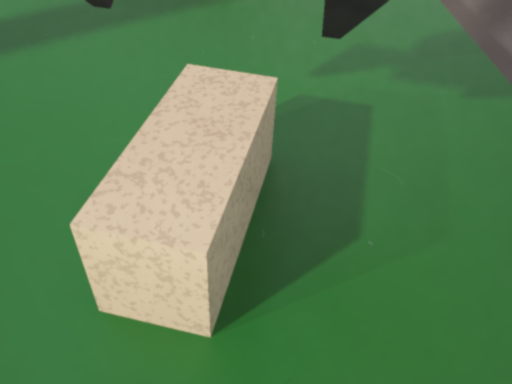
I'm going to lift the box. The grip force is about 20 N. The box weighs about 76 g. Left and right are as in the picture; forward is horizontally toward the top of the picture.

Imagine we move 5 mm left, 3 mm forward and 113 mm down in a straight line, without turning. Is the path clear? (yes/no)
no
